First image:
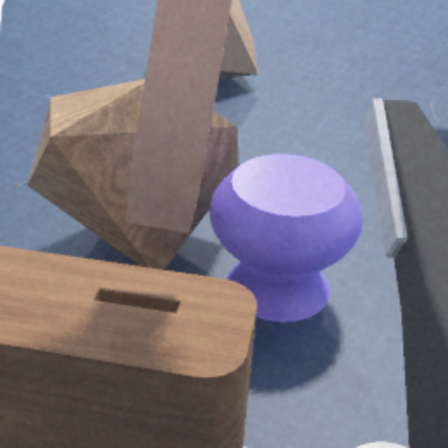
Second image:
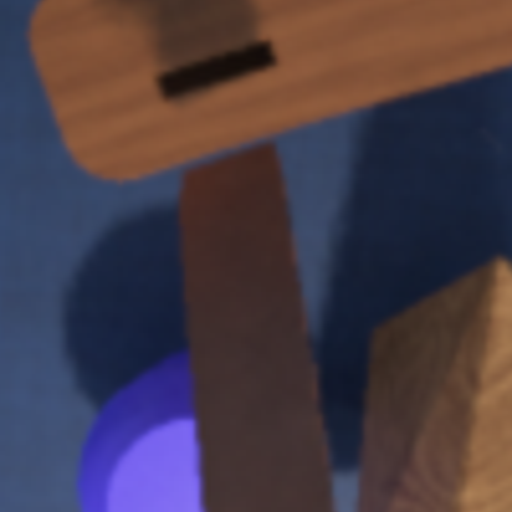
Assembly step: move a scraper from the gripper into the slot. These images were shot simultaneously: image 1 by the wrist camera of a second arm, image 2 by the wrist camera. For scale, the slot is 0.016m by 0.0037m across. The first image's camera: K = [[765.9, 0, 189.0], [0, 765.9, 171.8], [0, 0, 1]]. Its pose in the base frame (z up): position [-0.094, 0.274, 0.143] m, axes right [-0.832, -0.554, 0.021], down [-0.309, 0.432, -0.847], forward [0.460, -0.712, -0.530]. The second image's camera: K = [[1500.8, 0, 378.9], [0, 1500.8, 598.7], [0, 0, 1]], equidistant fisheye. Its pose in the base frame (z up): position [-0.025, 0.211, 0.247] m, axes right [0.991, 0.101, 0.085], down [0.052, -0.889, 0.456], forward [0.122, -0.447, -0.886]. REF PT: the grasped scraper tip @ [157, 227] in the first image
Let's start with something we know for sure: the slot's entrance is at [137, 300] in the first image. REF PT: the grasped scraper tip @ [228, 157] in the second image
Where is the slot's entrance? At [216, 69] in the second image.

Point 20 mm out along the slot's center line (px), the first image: [137, 207]
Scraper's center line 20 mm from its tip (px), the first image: [174, 124]
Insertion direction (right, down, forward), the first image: [-0.04, 0.89, 0.45]
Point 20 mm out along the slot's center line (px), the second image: [217, 103]
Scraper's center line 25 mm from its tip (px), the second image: [241, 281]
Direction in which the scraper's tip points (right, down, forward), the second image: [-0.14, -0.79, 0.60]
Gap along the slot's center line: 10.8 mm
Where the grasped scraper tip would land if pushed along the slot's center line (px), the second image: [226, 136]
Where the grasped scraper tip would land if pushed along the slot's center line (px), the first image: [156, 273]
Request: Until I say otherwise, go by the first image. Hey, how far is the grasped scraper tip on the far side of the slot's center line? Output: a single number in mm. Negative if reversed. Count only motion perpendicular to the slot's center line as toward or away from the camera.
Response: +8.7
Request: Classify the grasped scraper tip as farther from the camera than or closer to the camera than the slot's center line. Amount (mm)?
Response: 8.7 mm farther
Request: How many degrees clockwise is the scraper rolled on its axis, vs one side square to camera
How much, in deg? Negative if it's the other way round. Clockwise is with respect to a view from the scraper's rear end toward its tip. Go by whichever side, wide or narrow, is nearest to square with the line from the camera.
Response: +6
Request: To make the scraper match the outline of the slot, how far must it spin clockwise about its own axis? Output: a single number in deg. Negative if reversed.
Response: +4
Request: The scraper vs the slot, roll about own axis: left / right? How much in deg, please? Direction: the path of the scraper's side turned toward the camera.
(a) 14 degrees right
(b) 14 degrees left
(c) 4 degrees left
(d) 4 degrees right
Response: d
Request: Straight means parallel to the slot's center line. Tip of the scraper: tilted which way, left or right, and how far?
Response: 8° to the left
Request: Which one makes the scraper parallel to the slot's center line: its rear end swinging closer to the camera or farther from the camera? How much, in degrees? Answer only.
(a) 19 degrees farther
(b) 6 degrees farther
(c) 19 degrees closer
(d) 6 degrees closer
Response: c
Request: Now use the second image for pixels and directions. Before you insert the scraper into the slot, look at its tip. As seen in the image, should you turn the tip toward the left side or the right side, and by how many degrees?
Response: The right side, 2 degrees
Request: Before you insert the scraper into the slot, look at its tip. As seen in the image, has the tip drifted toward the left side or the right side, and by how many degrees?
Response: The left side, 2 degrees
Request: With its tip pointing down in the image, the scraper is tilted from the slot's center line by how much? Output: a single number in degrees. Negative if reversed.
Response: -20
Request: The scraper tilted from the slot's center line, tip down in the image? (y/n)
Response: No
